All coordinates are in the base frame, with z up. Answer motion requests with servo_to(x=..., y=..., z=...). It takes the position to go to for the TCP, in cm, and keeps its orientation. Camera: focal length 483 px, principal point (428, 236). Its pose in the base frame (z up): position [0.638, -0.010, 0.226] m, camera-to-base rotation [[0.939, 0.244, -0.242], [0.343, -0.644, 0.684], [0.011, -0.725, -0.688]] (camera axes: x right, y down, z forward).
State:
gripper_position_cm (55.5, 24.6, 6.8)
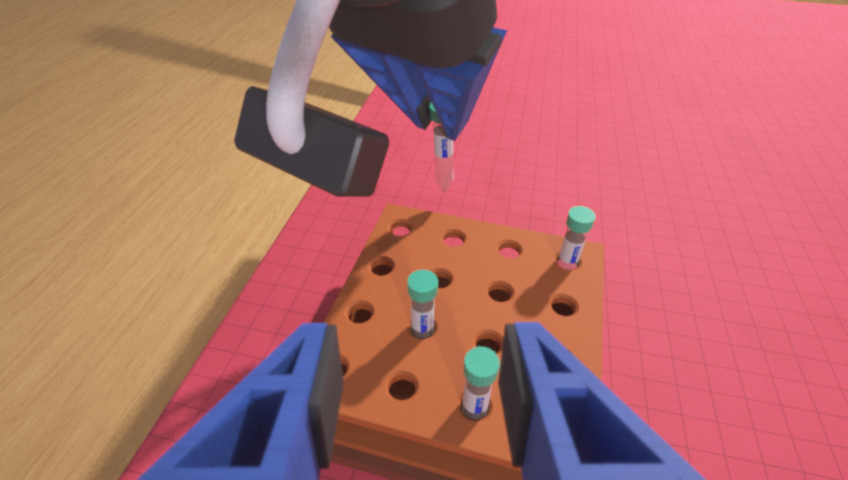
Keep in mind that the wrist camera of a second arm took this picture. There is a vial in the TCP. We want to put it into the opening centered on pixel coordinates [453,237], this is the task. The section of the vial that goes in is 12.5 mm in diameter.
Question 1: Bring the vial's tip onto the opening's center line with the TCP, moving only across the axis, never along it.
servo_to(x=57.3, y=21.3, z=6.8)
